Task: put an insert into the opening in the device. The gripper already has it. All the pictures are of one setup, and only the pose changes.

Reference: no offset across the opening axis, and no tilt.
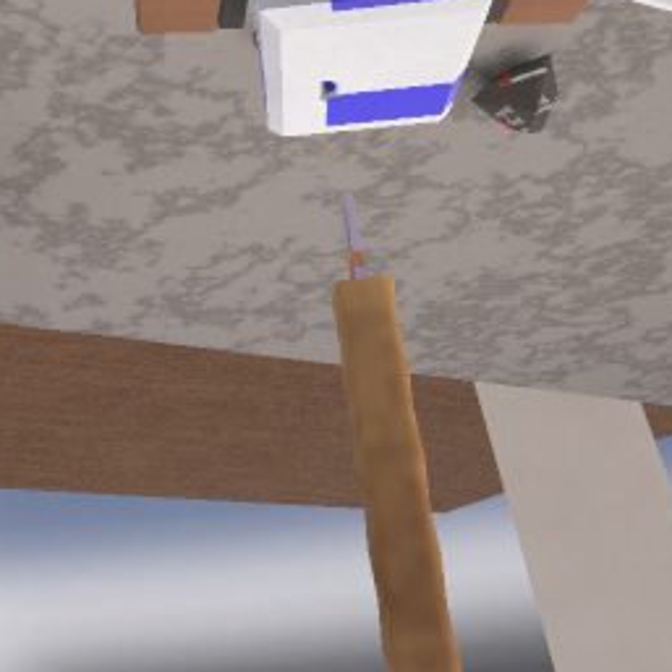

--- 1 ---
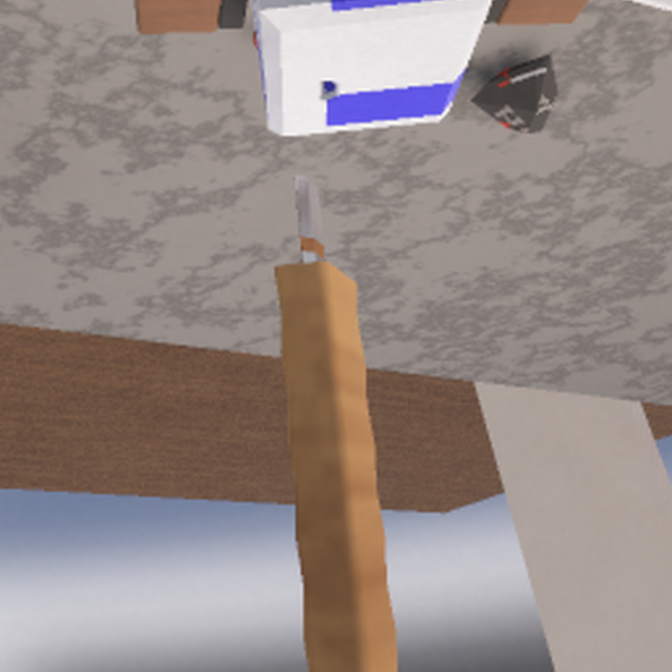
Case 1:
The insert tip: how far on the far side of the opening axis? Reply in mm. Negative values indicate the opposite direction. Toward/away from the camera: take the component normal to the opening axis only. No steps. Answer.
-1.2
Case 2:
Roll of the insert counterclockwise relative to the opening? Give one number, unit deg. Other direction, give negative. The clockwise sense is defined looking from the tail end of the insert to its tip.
15

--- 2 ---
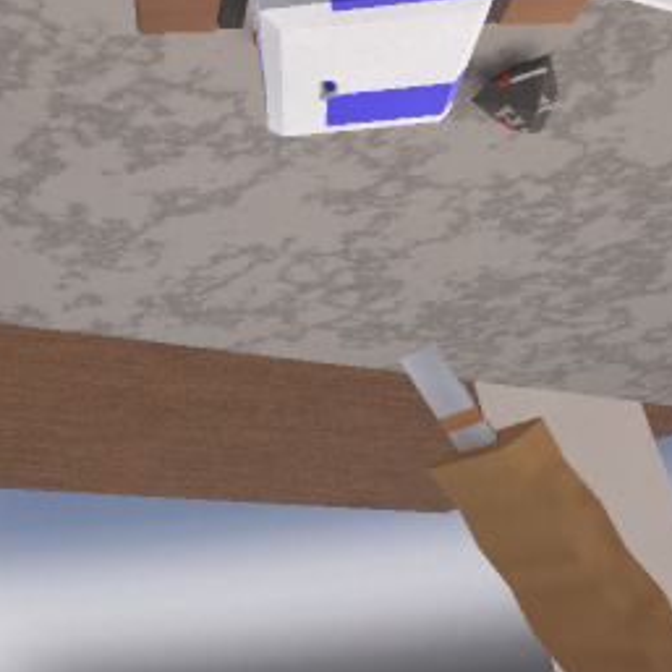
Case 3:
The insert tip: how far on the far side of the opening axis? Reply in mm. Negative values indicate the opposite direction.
-2.6
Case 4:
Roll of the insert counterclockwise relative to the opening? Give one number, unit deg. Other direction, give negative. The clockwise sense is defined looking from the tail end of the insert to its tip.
-26

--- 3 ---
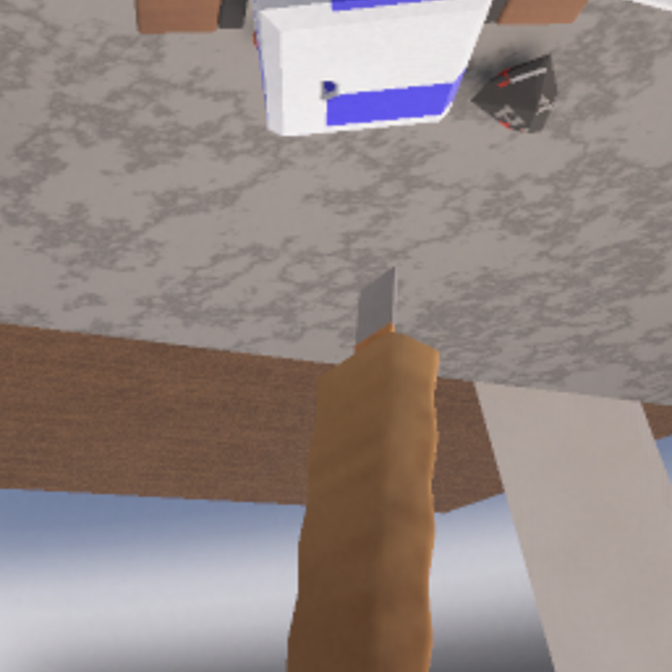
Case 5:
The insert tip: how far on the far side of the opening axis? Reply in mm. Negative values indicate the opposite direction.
0.0
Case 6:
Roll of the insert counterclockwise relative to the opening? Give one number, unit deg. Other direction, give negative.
-30

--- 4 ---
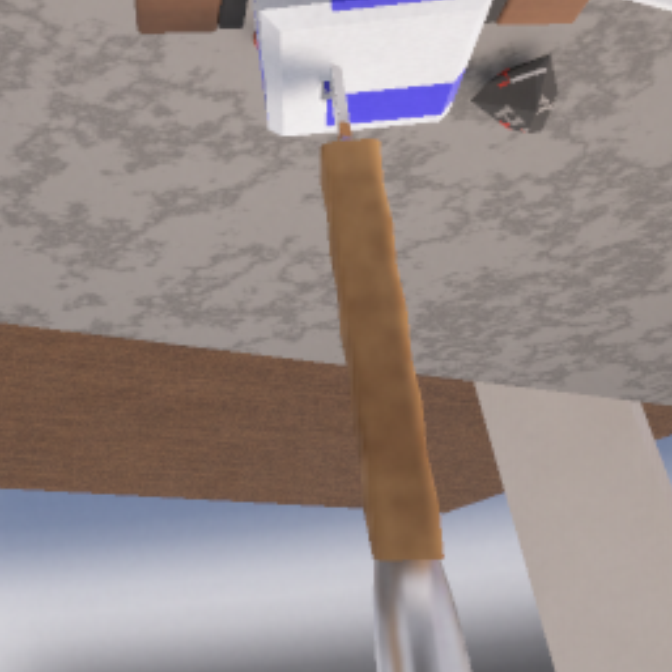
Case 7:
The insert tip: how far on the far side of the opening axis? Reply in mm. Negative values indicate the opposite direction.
-5.3
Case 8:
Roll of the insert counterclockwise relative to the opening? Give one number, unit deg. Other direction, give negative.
1
